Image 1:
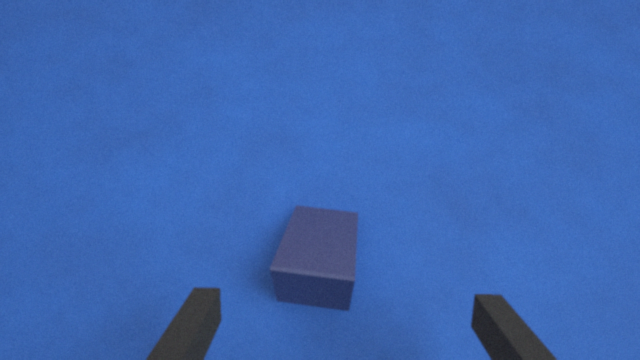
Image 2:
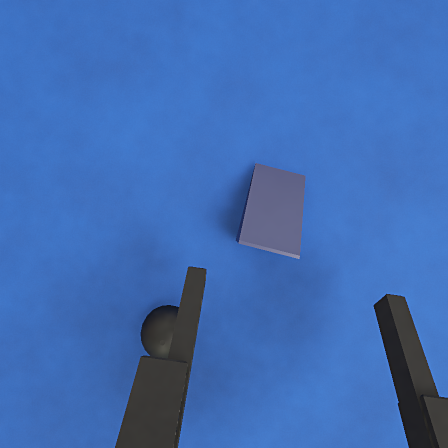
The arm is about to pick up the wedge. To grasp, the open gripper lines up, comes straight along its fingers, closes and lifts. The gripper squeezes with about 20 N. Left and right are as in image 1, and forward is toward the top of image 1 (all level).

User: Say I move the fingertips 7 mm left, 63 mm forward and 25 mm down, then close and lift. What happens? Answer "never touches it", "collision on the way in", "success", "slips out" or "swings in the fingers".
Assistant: never touches it

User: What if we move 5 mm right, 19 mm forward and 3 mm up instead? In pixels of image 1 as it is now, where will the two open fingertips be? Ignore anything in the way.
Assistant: [238, 254] and [474, 259]

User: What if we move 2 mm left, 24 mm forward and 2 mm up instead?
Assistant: [225, 246] and [455, 251]

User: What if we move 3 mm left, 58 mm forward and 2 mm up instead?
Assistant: [232, 181] and [437, 185]

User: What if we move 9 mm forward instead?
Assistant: [224, 281] and [466, 287]
